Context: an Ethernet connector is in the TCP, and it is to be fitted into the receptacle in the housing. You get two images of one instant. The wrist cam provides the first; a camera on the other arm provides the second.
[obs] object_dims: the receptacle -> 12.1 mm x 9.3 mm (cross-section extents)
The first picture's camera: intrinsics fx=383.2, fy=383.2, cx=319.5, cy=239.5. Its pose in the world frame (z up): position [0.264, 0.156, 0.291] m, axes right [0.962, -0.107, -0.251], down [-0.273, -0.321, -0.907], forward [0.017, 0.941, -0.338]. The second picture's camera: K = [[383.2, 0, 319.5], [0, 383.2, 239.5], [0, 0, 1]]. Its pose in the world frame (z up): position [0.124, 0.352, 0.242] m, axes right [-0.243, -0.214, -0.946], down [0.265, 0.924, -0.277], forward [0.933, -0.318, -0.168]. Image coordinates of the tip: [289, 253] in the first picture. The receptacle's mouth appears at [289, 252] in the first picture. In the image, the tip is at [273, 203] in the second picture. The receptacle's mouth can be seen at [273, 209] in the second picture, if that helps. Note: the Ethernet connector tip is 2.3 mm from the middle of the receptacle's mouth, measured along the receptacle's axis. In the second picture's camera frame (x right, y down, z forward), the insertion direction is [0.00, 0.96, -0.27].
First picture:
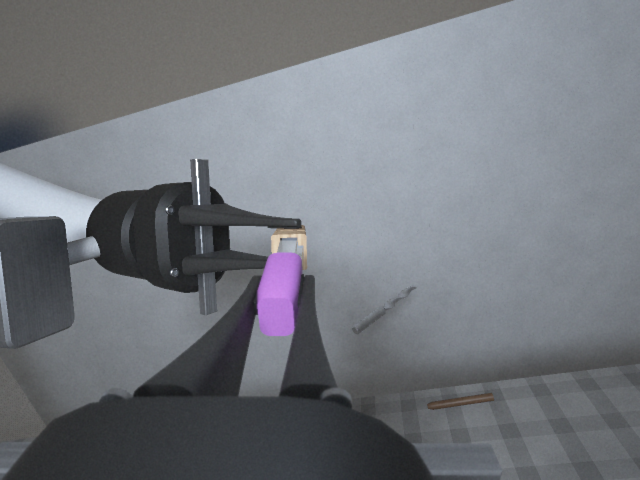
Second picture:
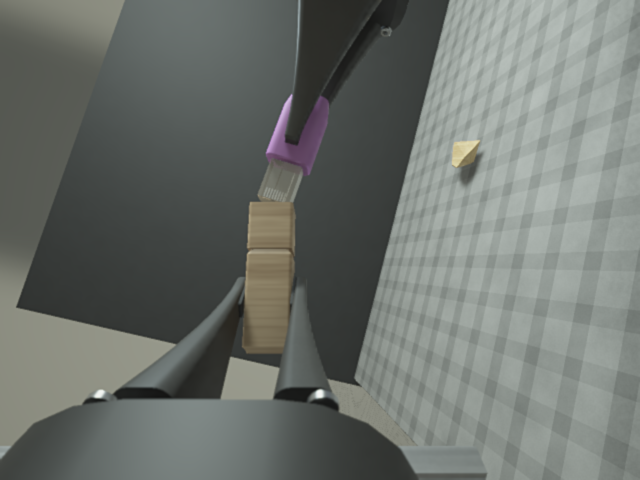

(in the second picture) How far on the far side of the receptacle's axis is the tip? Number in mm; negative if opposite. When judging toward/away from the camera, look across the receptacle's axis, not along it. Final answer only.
0.0

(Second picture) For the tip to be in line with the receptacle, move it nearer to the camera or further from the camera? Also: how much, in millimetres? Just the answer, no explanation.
0.0 mm

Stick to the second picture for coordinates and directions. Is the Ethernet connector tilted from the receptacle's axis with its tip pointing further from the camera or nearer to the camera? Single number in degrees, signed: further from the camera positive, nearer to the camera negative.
+7

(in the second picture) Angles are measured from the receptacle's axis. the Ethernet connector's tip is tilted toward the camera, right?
no

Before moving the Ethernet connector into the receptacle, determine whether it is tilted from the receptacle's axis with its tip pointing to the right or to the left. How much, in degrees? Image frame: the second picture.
Left, 18 degrees

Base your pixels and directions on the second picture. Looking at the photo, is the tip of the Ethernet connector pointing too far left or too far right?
It's pointing too far left.

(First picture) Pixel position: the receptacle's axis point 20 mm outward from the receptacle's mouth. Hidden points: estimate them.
[287, 260]

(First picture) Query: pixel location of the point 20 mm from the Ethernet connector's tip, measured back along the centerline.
[283, 279]

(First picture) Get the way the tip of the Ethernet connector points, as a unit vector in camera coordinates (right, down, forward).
[0.02, -0.42, 0.91]

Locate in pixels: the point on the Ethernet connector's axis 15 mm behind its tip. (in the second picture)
[287, 165]

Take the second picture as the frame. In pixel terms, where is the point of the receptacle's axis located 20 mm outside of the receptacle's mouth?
[275, 158]

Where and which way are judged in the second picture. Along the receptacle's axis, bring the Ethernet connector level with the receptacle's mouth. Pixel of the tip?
[273, 209]

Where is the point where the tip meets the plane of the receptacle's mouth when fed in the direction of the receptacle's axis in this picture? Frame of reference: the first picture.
[289, 252]

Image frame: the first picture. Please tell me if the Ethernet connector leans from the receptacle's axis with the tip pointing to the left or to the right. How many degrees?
Right, 4 degrees
